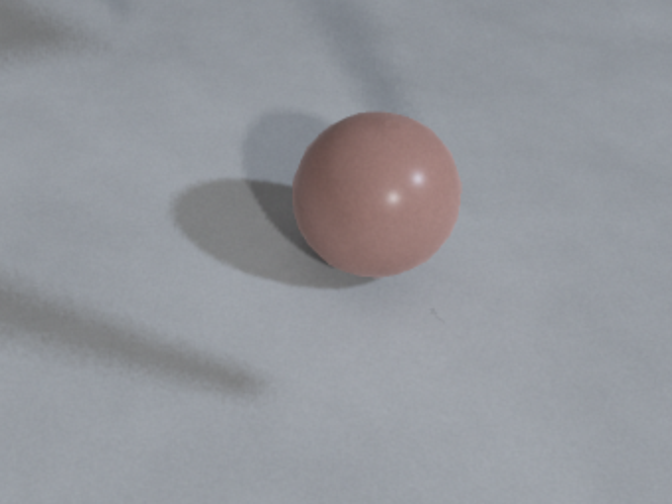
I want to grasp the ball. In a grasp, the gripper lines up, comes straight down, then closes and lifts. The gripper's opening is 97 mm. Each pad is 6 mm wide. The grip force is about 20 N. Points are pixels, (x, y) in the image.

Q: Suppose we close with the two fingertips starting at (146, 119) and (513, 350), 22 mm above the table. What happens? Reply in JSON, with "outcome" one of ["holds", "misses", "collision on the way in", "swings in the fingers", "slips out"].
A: {"outcome": "misses"}
